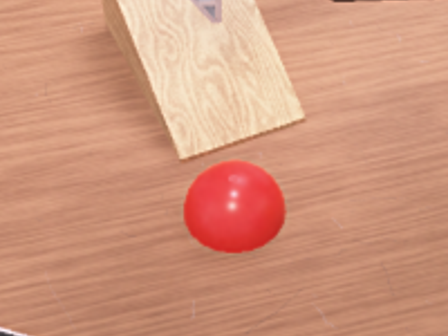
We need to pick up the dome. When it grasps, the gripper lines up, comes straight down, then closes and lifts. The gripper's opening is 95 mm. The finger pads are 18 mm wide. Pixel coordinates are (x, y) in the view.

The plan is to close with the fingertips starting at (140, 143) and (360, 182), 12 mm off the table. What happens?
It slips out of the fingers as they lift.
